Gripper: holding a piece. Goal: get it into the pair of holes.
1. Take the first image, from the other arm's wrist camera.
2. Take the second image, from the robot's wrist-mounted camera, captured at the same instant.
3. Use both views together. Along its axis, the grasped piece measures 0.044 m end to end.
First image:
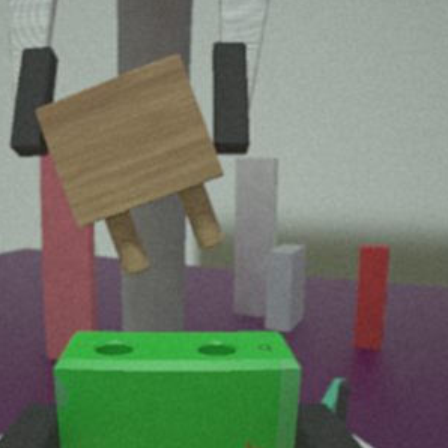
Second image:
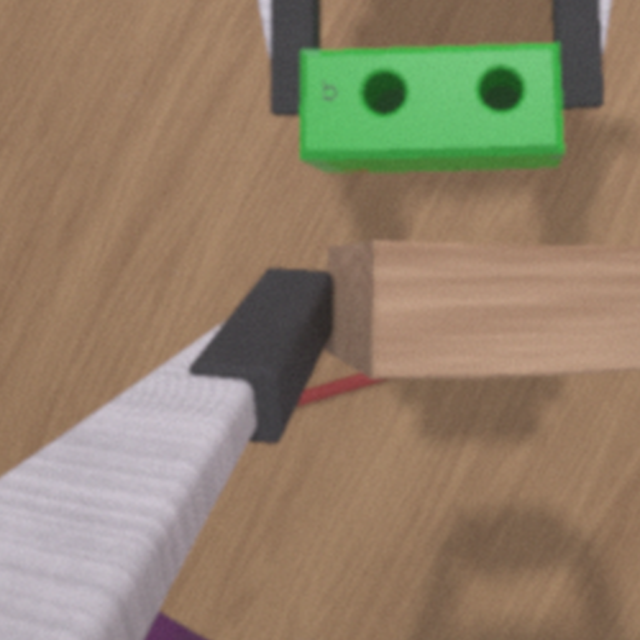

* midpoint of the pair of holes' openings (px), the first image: [165, 348]
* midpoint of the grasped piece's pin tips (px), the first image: [174, 258]
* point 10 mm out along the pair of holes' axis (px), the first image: [165, 296]
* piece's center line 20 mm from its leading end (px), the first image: [145, 180]
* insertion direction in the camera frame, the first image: [0.00, 0.99, 0.12]
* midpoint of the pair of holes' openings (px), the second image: [442, 91]
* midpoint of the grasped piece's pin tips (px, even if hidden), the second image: [431, 298]
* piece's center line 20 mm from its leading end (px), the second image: [474, 303]
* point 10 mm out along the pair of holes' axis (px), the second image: [437, 78]
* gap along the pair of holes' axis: 10.9 mm
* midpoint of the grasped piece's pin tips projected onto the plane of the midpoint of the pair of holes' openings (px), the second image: [437, 296]
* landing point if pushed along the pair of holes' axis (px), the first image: [174, 302]
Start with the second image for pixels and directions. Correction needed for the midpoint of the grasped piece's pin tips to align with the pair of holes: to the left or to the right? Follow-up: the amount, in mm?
0.2 mm right
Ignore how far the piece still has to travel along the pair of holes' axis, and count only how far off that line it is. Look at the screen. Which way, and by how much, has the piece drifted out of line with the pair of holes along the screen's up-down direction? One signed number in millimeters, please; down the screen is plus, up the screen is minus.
+32.7 mm
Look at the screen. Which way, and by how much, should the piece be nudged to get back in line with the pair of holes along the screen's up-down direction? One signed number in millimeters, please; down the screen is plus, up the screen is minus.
-32.7 mm
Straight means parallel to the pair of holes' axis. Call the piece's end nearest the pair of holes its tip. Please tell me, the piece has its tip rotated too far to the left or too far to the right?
Too far to the left.
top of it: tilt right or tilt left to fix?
left
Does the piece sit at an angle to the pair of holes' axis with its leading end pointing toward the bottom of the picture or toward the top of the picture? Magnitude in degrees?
1° down
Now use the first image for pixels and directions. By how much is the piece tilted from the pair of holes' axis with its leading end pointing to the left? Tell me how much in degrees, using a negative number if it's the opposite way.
-20
